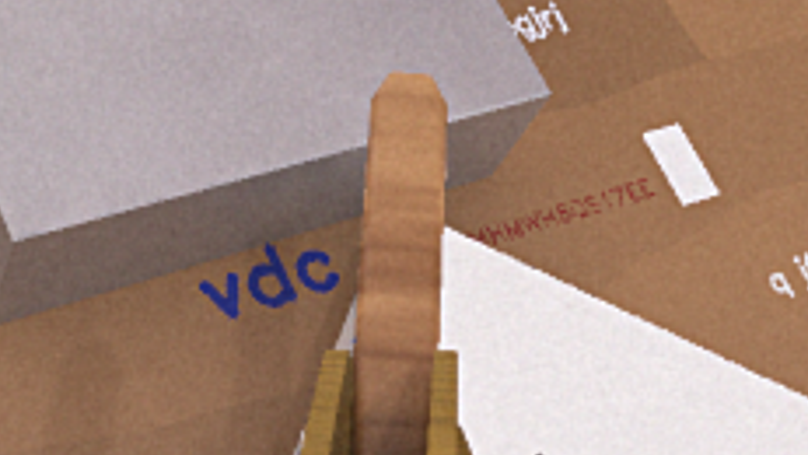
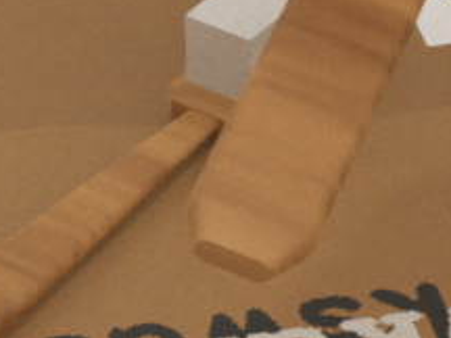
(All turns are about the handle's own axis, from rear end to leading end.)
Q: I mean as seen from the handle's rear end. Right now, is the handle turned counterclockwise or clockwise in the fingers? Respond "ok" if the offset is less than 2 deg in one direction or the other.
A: clockwise
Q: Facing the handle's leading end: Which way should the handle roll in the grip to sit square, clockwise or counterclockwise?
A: clockwise
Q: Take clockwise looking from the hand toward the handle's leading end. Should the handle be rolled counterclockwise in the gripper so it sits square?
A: yes
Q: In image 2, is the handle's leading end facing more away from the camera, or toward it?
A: toward
